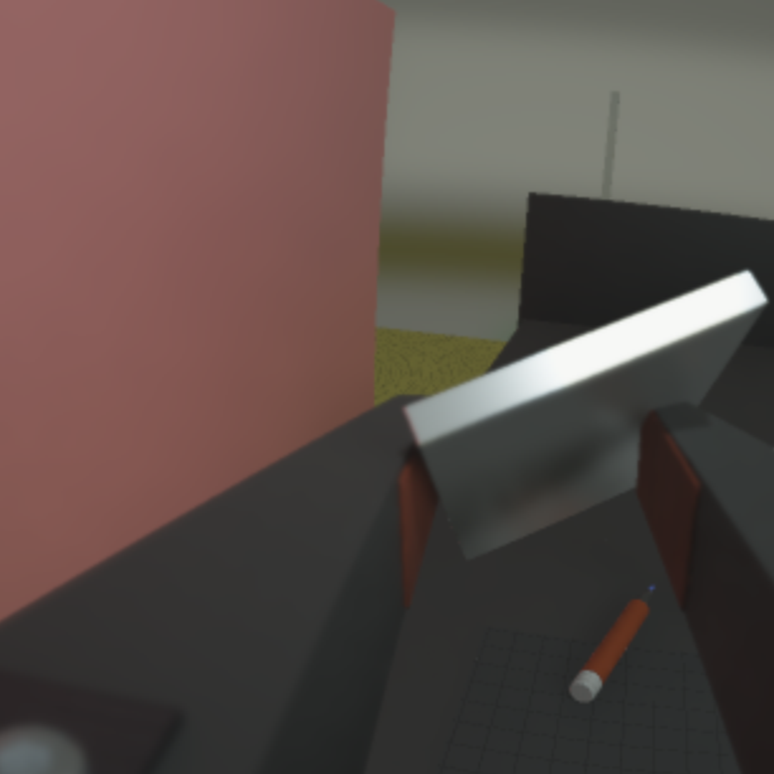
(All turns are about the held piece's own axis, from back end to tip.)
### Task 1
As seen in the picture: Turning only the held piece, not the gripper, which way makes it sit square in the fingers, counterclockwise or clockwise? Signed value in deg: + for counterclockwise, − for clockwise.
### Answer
-25
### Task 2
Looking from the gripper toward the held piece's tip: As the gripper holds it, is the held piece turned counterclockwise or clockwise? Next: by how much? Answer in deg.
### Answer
Counterclockwise, 25°
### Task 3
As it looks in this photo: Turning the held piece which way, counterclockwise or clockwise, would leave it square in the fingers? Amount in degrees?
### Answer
Clockwise, 25°
